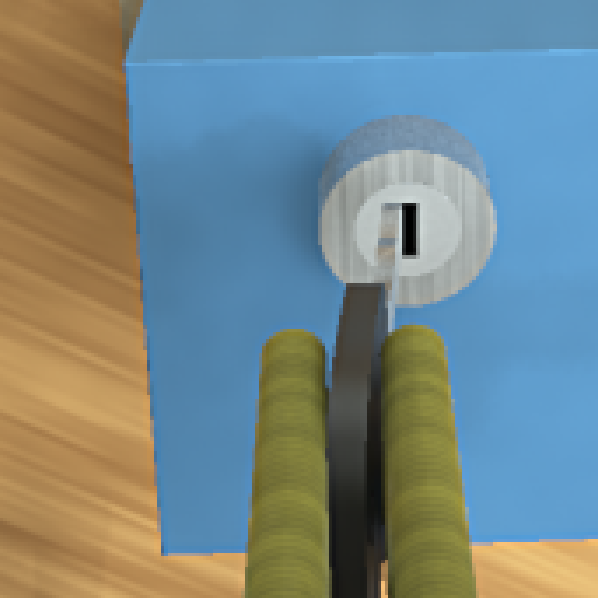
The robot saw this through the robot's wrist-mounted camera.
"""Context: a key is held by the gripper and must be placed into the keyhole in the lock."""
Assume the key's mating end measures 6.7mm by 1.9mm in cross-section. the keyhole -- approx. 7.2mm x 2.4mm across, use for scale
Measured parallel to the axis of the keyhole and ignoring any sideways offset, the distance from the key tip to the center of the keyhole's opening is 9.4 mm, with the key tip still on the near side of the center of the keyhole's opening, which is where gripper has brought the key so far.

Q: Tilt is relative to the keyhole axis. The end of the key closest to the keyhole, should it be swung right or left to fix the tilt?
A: It should be swung left.
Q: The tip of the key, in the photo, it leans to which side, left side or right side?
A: right
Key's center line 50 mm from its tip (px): (352, 520)
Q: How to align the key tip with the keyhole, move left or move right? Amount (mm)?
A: Right, 1 mm
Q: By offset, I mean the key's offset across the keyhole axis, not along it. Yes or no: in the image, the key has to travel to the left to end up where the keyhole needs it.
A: No
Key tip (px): (394, 214)
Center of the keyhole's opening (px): (407, 230)
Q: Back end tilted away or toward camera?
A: toward
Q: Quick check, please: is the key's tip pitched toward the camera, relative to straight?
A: No
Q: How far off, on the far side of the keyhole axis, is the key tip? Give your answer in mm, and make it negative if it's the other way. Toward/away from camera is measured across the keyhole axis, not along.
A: -8
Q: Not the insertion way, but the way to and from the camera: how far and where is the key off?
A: 8 mm too close to the camera
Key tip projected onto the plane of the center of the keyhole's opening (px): (390, 171)
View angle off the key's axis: 27 degrees
